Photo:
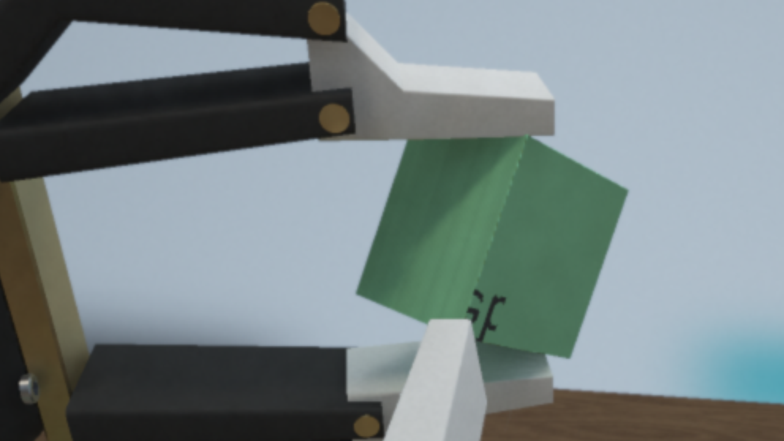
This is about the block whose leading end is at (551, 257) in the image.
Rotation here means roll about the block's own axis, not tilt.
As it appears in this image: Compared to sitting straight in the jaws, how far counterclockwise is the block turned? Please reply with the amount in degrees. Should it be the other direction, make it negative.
-30
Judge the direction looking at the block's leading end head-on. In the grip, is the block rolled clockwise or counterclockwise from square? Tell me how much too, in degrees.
30 degrees clockwise
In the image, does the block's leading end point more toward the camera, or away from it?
Toward
